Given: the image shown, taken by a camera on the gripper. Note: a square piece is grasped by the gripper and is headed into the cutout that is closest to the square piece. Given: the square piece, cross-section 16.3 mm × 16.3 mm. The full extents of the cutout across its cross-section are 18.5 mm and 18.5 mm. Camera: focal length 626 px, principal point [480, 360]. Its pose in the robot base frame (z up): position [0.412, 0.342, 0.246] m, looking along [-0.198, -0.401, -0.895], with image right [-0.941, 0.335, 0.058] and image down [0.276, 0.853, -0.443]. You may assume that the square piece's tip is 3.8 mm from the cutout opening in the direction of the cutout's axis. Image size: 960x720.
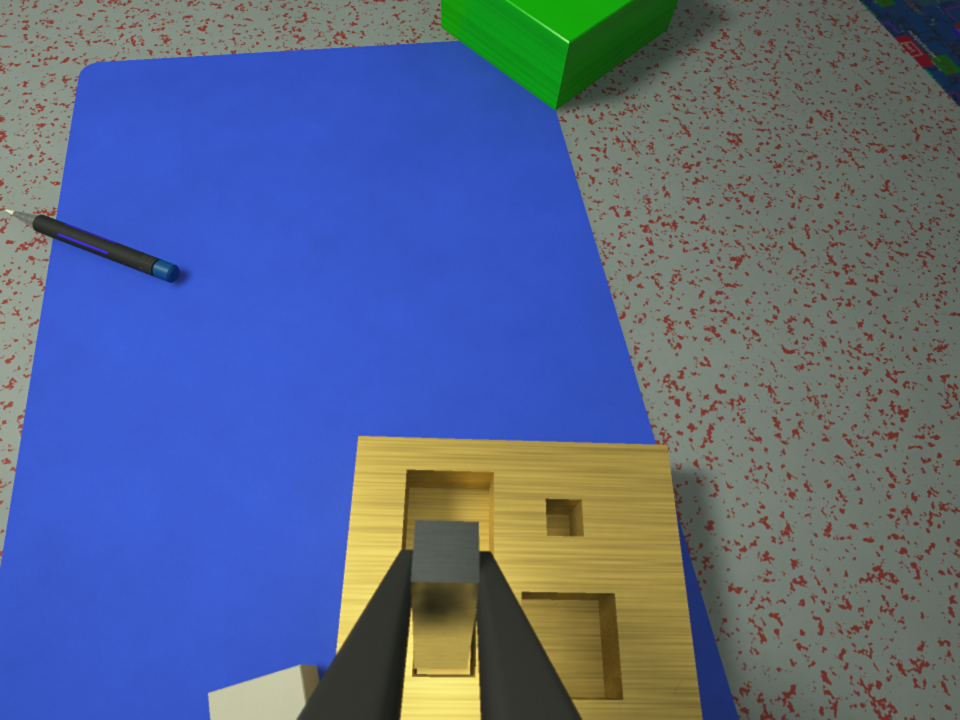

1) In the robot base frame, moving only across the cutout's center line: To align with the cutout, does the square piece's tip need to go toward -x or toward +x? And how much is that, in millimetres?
-x, 1.0 mm
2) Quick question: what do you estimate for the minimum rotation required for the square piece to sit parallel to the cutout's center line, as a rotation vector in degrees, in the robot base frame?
[-16, 6, 0]
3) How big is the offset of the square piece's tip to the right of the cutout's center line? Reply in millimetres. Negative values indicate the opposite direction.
-1.1
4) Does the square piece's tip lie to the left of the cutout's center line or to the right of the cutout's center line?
left
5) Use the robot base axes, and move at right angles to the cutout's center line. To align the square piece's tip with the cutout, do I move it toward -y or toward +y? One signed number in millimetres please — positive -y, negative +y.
-0.5
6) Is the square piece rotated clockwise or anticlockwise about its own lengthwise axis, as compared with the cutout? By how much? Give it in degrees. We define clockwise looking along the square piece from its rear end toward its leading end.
0°
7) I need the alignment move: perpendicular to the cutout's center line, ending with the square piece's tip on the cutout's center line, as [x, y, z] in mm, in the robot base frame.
[-1.0, 0.5, 0.0]
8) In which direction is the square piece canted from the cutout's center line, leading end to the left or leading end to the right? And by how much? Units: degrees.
0°
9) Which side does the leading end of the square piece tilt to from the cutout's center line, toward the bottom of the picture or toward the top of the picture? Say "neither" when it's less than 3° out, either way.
down
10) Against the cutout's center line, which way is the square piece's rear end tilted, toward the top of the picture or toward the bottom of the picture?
up
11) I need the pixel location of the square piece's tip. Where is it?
[441, 641]
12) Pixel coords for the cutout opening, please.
[444, 642]
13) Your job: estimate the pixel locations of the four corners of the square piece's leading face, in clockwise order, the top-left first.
[417, 615], [467, 615], [467, 669], [413, 668]
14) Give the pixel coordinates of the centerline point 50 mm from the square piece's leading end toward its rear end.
[445, 569]
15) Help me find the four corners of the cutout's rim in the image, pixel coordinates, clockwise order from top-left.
[417, 610], [474, 611], [473, 675], [414, 674]
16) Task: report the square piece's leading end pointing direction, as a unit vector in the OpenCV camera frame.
[-0.06, 0.69, 0.72]
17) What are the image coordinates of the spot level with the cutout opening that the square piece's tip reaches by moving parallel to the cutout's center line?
[441, 641]
